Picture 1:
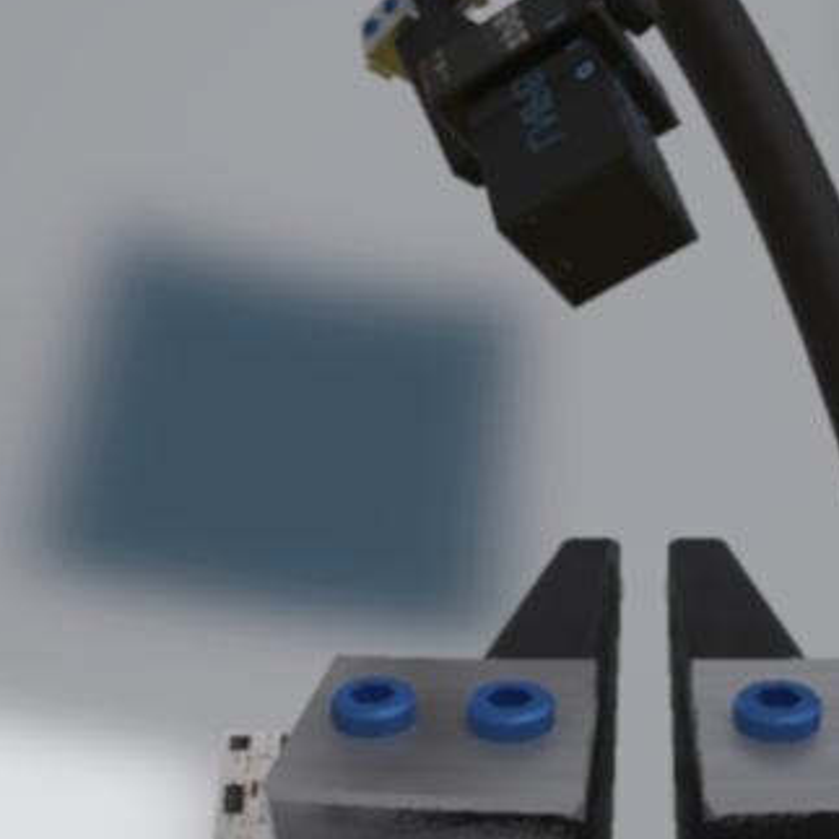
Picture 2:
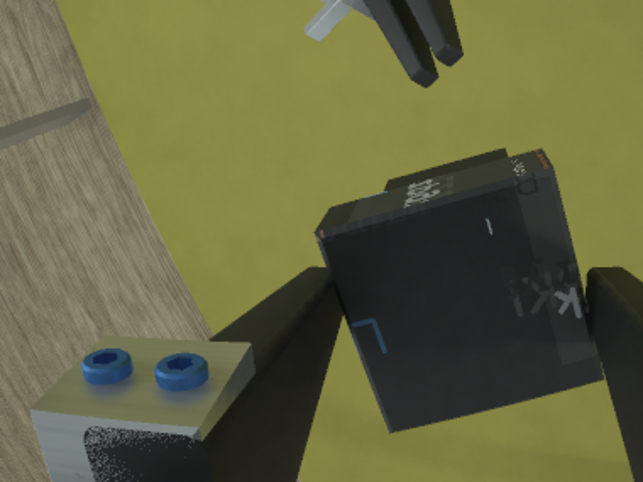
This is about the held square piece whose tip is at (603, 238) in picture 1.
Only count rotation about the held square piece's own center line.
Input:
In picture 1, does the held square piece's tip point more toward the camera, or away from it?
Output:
toward
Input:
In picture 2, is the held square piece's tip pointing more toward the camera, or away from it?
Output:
away
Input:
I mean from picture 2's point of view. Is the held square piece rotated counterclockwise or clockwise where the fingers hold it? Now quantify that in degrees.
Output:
16 degrees counterclockwise
